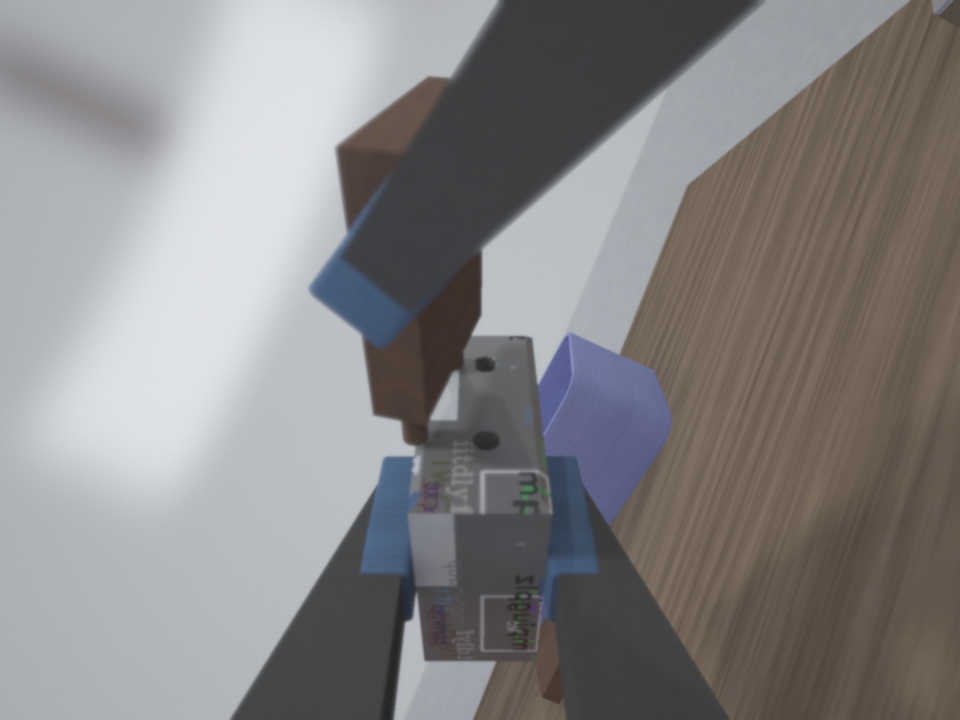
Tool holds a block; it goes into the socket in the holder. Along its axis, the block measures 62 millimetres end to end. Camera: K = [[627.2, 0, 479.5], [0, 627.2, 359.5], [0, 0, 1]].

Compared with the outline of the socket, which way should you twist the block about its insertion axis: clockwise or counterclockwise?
Twist it counterclockwise.
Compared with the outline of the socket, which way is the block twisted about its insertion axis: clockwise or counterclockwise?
It's twisted clockwise.
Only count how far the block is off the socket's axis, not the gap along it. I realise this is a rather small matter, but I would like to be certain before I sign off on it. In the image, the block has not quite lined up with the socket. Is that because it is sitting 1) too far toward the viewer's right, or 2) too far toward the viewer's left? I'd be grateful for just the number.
2
